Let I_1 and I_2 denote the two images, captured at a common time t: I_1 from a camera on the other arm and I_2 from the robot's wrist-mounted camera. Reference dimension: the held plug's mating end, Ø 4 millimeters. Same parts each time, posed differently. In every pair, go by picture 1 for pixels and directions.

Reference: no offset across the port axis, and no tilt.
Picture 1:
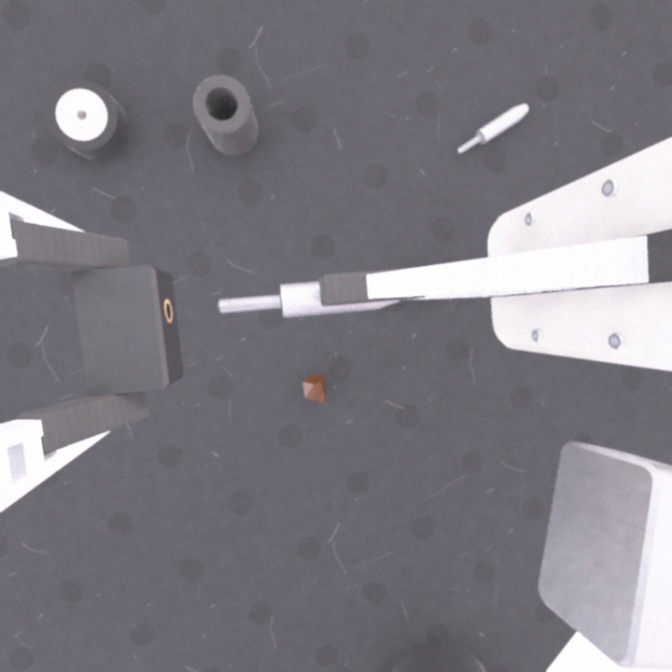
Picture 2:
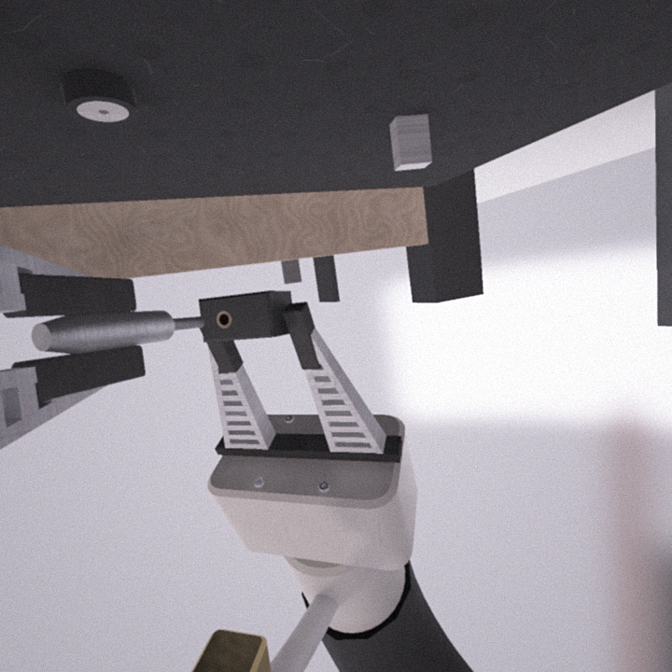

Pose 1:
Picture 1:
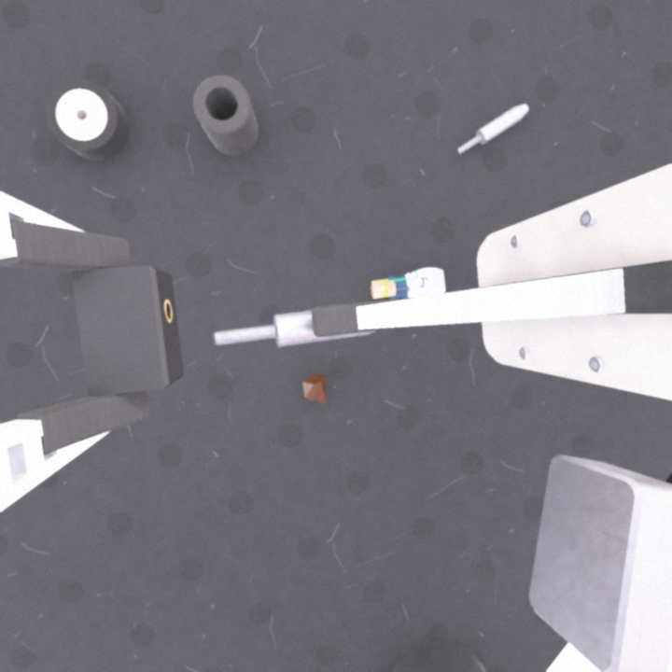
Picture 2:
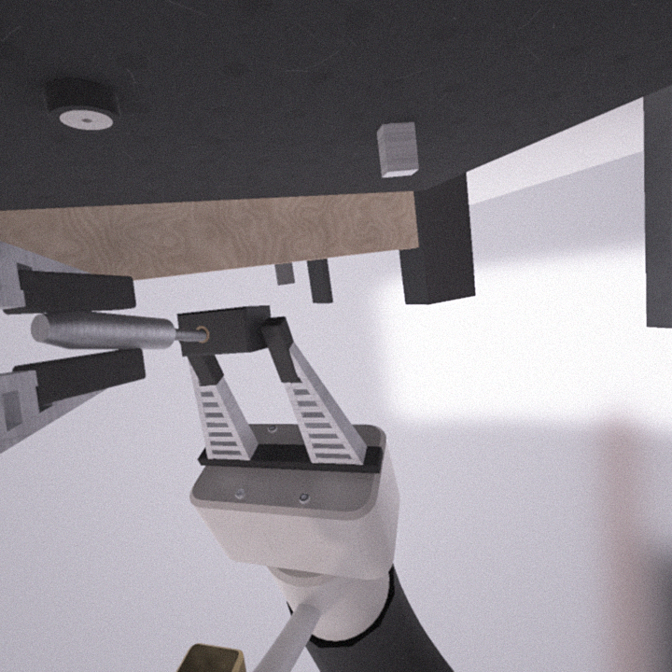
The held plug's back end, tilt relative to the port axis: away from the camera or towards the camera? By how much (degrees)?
away, 7.5°
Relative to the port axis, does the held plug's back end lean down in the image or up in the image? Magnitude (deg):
up, 1.5°
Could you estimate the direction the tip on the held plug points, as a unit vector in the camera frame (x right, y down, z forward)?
[-0.95, 0.13, -0.27]

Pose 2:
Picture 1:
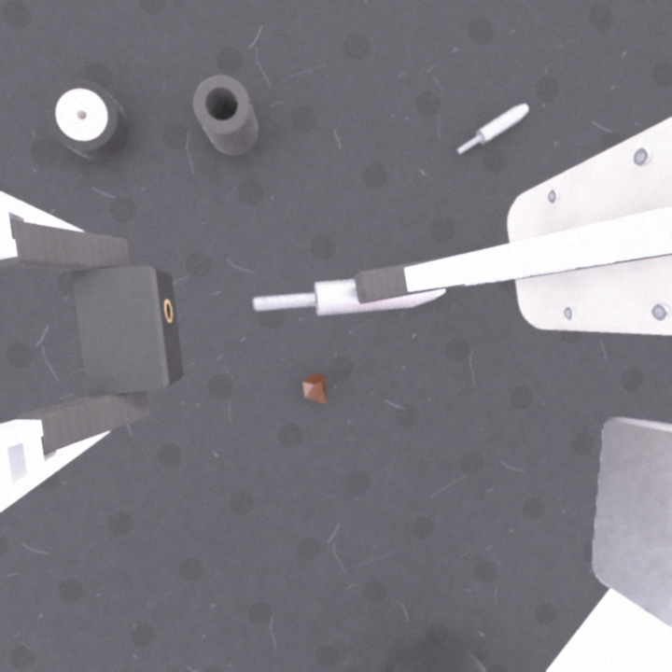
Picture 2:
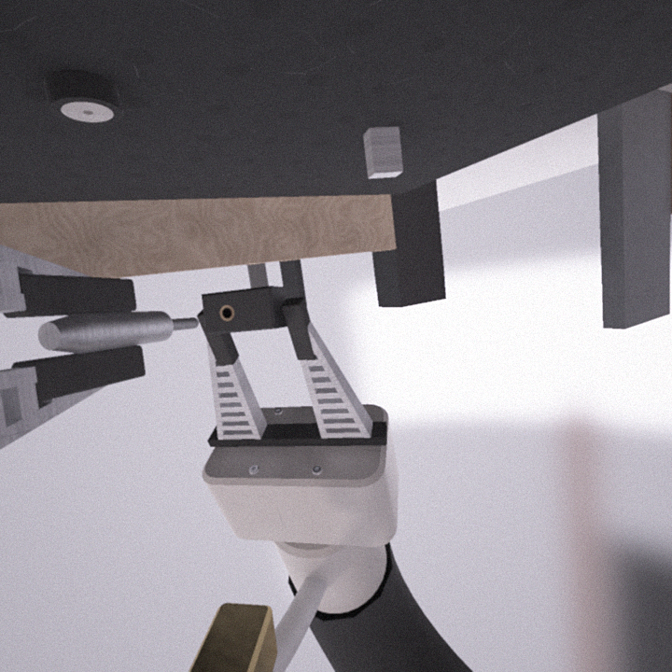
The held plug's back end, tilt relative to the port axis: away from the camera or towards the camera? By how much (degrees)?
0.0°
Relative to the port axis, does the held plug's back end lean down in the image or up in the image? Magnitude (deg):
0.0°
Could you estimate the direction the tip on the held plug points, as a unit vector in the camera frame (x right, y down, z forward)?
[-0.98, 0.10, -0.14]

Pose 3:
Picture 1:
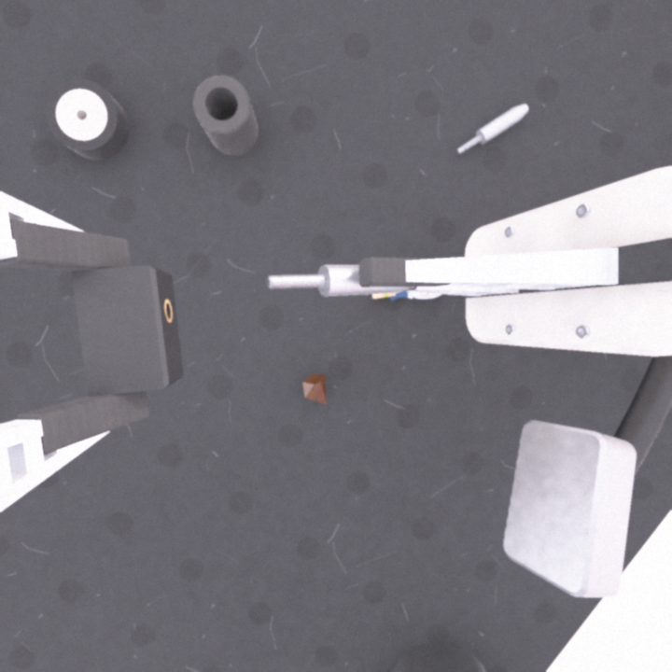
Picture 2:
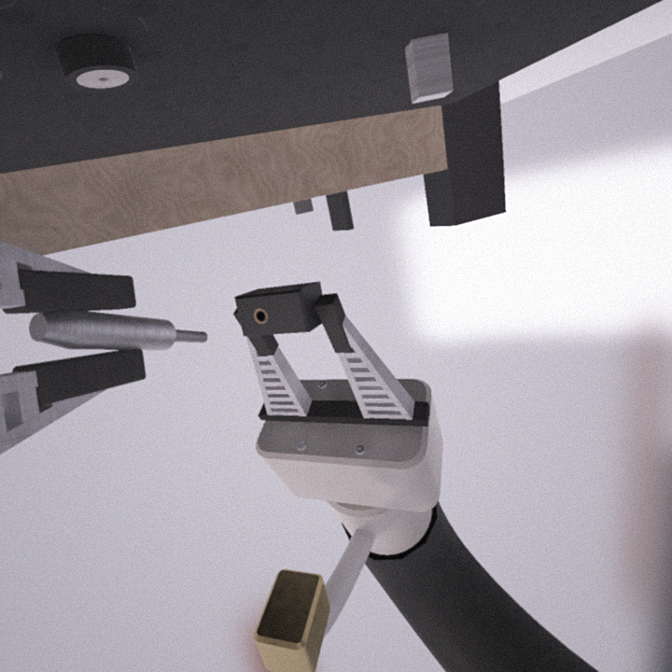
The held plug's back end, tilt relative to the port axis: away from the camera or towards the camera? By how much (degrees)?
away, 19.4°
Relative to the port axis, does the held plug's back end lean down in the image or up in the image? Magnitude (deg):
down, 2.4°
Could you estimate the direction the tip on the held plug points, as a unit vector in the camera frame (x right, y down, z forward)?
[-0.88, 0.09, -0.46]

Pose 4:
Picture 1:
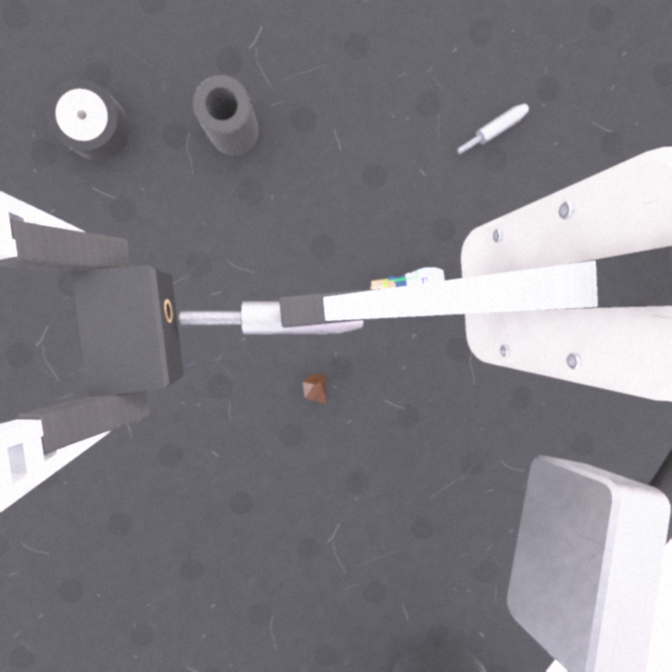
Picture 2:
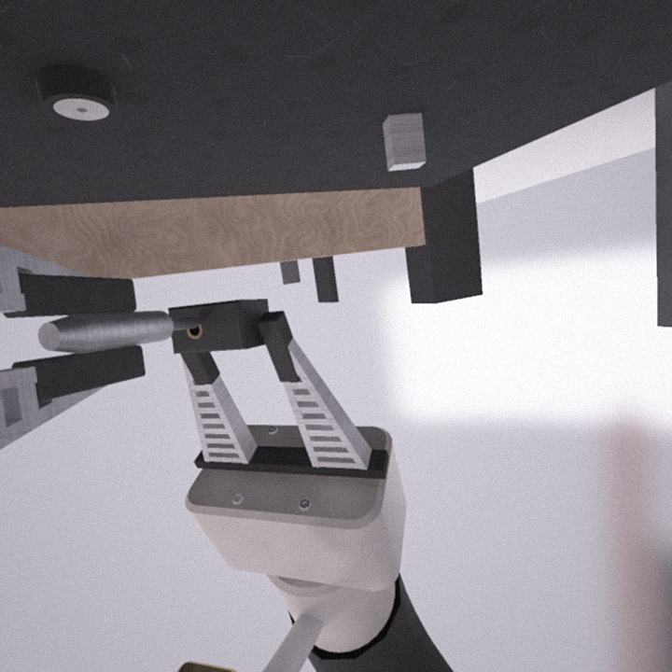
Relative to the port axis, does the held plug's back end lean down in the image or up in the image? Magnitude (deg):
down, 5.1°
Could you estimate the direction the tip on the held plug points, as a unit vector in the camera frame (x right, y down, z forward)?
[-0.99, 0.01, -0.15]
